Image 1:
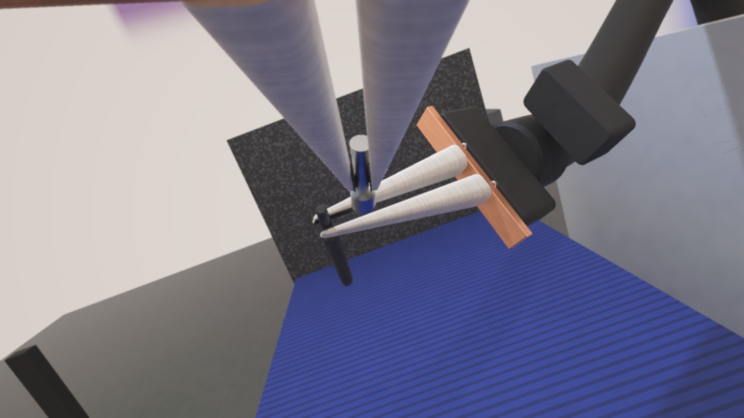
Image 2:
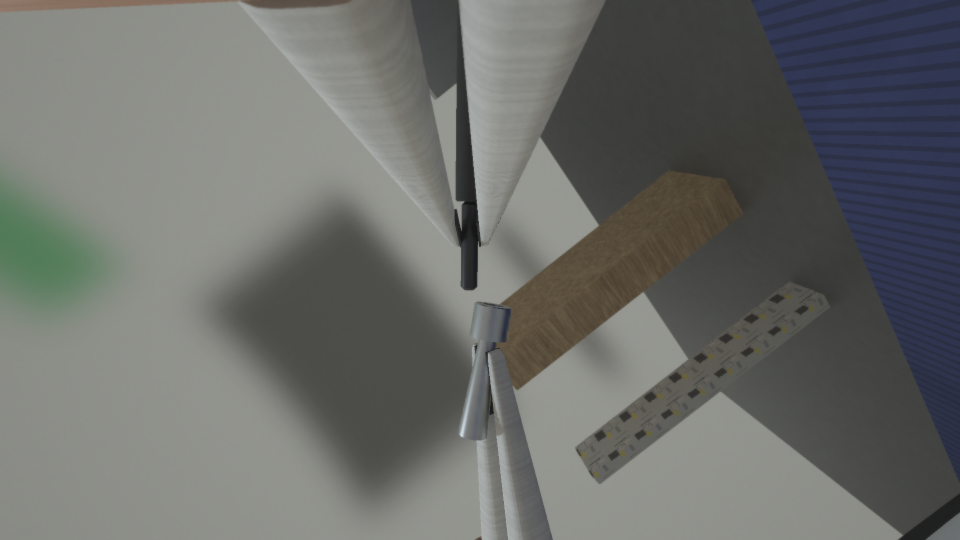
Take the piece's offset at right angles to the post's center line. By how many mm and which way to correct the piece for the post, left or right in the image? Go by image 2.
8 mm left
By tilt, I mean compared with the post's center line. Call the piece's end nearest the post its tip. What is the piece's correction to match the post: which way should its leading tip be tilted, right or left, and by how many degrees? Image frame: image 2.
Left, 8 degrees
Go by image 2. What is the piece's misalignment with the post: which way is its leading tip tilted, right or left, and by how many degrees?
Right, 8 degrees
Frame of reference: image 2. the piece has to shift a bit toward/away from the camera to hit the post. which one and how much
away, 19 mm
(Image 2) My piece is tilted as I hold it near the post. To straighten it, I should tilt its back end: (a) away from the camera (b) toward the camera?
a
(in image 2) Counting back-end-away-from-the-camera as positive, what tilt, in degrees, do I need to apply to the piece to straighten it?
6 degrees
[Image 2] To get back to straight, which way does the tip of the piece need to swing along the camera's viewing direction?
Toward the camera
